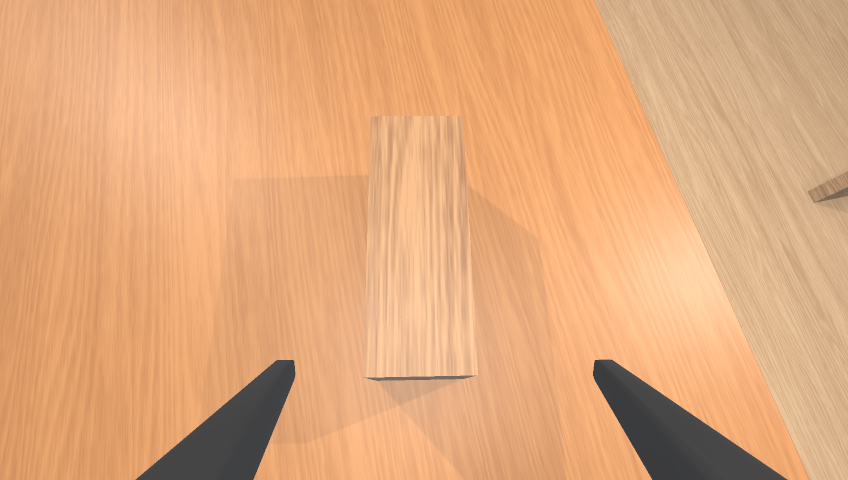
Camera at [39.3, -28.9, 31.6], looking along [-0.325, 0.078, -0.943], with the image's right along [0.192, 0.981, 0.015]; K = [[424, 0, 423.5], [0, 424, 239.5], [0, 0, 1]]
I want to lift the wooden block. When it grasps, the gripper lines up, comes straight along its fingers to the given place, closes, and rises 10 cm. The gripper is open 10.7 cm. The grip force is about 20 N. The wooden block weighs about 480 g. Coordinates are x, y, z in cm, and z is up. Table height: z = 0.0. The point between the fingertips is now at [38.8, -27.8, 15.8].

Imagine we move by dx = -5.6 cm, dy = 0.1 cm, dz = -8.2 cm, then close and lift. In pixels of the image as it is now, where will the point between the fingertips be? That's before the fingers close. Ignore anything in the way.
[417, 275]

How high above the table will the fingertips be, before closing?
7.5 cm

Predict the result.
It's held firmly, and lifts cleanly.
